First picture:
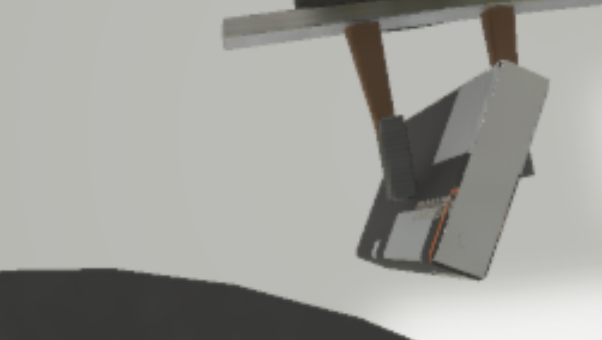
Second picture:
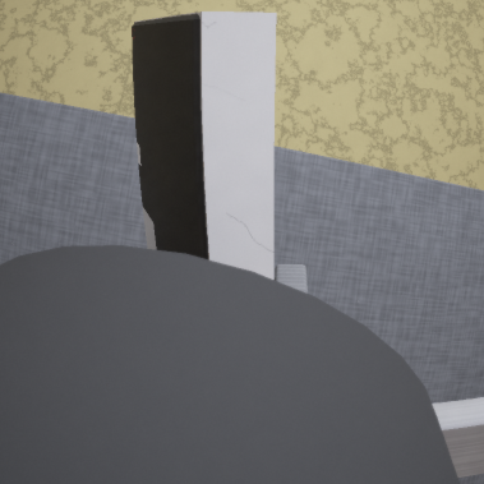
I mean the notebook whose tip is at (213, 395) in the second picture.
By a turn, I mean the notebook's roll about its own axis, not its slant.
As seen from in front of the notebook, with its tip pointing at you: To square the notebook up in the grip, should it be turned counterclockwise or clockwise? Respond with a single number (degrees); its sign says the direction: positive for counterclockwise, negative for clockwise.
31
